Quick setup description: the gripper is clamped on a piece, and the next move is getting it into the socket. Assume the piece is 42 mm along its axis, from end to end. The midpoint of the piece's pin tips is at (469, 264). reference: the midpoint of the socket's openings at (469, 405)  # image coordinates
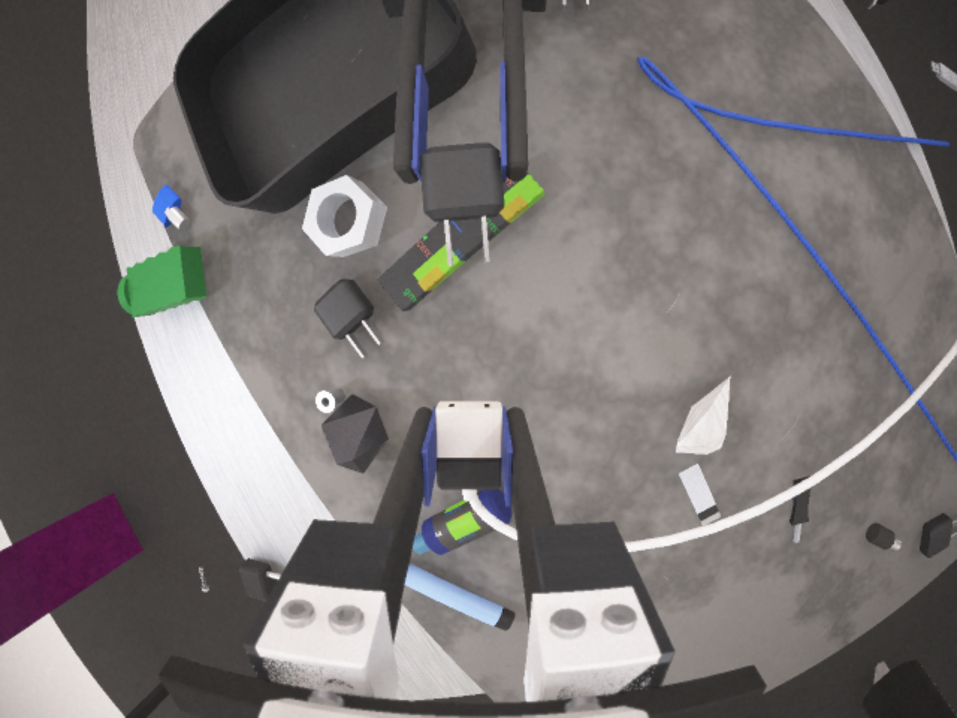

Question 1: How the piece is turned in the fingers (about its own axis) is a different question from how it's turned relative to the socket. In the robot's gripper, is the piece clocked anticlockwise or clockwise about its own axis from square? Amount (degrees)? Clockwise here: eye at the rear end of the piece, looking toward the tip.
anticlockwise, 3°
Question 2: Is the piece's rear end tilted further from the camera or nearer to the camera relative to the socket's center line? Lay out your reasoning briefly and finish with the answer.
If it were straight, the piece would be seen about 98° from end-on
It's seen about 91° from end-on
Its rear end leans 98 - 91 = 7° nearer to the camera, so its tip points further from the camera
Final answer: nearer
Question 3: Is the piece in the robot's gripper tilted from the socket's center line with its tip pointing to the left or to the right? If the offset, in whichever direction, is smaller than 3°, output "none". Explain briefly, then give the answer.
Tip at (469, 264)
30 mm back along its center line: (461, 180)
If it were straight, that would be at (469, 182)
The difference has a component of 7.2 px to the left
At about 2.85 px/mm, that's 7.2 / 2.85 = 2.5 mm
Its rear end leans asin(2.5 / 30) = 5° that way, so its tip points to the right
Final answer: right
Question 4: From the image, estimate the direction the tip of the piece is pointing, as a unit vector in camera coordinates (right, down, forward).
[0.08, 0.98, 0.19]
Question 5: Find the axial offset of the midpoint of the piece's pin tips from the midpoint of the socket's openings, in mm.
49.8 mm
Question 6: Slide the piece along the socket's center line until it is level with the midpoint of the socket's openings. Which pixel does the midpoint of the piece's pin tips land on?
(469, 407)
